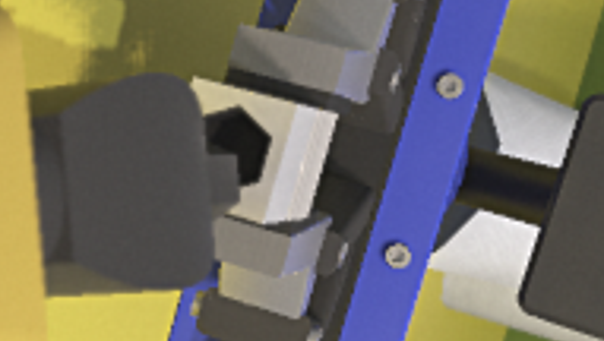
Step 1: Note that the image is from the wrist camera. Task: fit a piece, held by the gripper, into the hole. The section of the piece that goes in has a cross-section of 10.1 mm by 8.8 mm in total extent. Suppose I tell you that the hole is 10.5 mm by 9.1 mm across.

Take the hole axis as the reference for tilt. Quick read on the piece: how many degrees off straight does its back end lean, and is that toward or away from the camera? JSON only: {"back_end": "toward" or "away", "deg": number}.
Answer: {"back_end": "away", "deg": 2}
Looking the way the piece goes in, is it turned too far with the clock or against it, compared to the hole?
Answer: Against it
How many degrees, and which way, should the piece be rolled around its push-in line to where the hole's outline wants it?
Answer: 21° clockwise.
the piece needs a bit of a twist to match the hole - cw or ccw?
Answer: cw
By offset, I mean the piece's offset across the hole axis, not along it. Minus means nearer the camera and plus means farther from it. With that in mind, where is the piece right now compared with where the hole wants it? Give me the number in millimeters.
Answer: +1.0 mm
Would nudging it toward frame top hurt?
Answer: No
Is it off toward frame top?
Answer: No
